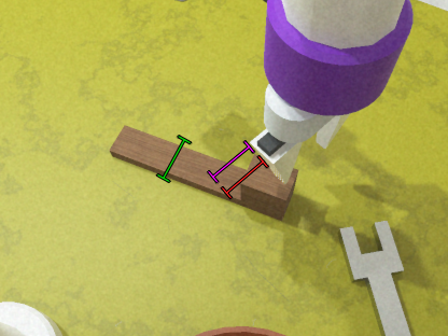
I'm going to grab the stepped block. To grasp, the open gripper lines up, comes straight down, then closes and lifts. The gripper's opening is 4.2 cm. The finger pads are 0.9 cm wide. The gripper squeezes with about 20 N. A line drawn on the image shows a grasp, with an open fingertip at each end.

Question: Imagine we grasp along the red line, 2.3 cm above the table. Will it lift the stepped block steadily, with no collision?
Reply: No.
